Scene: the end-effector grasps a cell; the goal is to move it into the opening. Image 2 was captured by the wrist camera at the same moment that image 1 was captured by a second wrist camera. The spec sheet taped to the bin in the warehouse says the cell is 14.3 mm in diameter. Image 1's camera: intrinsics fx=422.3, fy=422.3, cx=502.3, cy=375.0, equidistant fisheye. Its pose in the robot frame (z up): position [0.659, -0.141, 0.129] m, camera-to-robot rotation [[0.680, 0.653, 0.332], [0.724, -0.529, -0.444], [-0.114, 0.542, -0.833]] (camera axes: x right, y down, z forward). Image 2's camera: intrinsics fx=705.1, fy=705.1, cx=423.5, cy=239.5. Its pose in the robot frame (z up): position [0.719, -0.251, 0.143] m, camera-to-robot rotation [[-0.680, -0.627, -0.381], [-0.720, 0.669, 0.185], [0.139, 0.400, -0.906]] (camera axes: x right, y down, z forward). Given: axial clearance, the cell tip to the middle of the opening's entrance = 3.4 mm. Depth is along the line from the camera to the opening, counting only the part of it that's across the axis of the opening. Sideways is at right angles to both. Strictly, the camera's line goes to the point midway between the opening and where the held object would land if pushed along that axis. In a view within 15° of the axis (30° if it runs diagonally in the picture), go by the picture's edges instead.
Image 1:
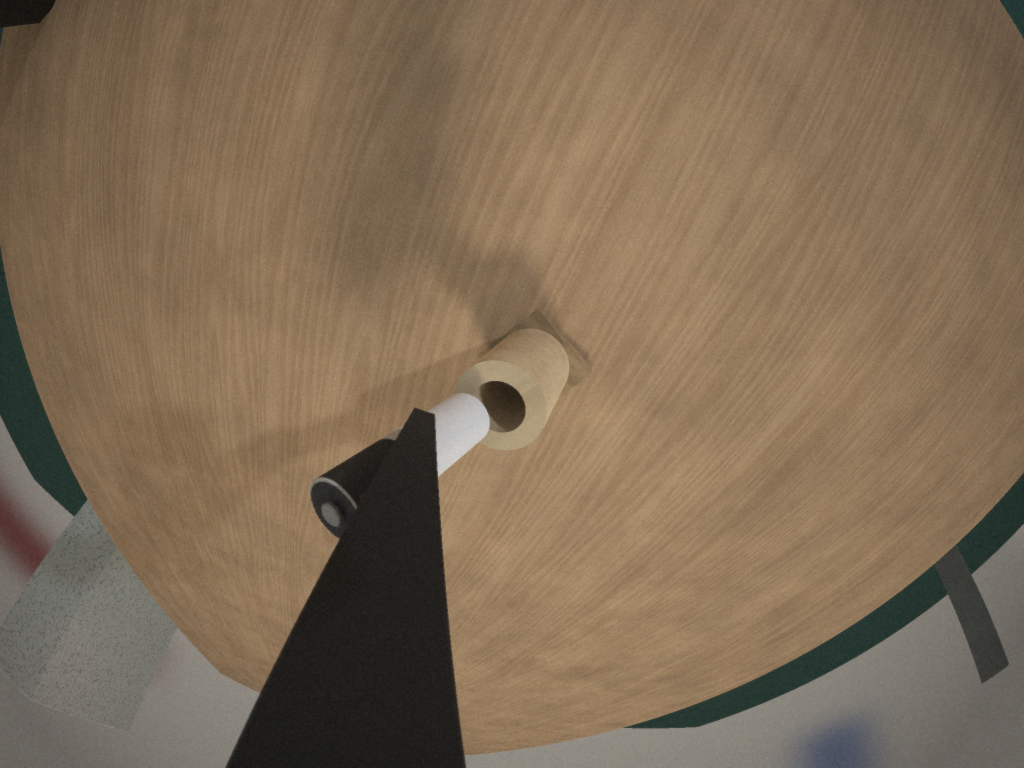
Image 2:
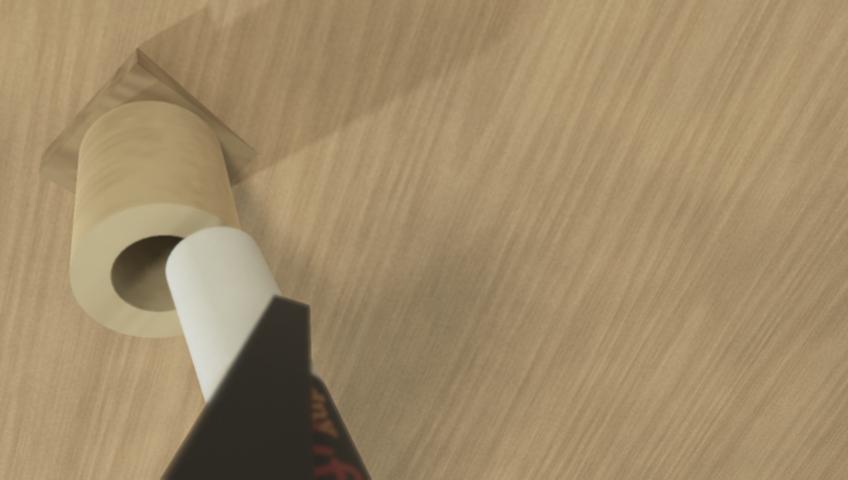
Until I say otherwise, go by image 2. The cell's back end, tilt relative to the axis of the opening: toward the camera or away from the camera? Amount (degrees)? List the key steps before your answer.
Tip at (213, 263)
10 mm back along its center line: (230, 304)
If it were straight, that would be at (221, 304)
The difference has a component of 1.5 px away from the camera
At about 5.3 px/mm, that's 1.5 / 5.3 = 0.3 mm
Its back end leans asin(0.3 / 10) = 2° that way, so its tip points toward the camera
Answer: Away, 2°

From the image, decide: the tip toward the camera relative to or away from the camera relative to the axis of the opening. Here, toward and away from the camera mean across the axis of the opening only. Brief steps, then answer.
Image 2: tip at (213, 263), opening at (163, 274)
Image 1: tip at (466, 417), opening at (498, 407)
Let g be the gap along the axis, d the offset away from image 2's camera, and s the offset to the right in image 2
s ≈ 7.7 mm
In image 2 it looks -1.0 mm out along the axis: 0.6 g + 0.8 d - 0.04 s = -1.0
In image 1 it looks 7.5 mm out along the axis: 0.51 g - 0.75 d + 0.43 s = 7.5
Solving: g = 3.3 mm, d = -3.3 mm
Answer: Toward

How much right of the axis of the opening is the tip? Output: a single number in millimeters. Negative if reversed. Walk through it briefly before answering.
Tip at (213, 263), opening at (163, 274)
Gap along the axis ≈ 3.4 mm
Pushed straight in, it lands at (211, 251)
Its miss has a component of 51.1 px right
Scale that way ≈ 6.67 px/mm
Offset = 51.1 / 6.67 = 7.7 mm
Answer: 7.7

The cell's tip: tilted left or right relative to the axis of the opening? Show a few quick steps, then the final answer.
Tip at (213, 263)
10 mm back along its center line: (230, 304)
If it were straight, that would be at (221, 304)
The difference has a component of 9.0 px right
At about 7.2 px/mm, that's 9.0 / 7.2 = 1.2 mm
Its back end leans asin(1.2 / 10) = 7° that way, so its tip points left
Answer: Left

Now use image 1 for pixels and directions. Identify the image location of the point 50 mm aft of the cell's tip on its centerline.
(334, 512)

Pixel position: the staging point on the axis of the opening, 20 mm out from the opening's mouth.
(470, 441)

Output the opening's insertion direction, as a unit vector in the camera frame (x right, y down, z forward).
[0.31, -0.33, 0.89]

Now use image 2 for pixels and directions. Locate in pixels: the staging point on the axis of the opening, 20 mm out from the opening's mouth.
(170, 363)

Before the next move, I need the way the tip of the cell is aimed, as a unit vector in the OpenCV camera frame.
[-0.44, -0.57, 0.69]

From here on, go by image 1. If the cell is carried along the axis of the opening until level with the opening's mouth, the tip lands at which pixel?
(471, 412)

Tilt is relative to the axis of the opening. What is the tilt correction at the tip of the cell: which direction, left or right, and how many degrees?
Left, 7°

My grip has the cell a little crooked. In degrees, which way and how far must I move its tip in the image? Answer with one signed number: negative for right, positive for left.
7°
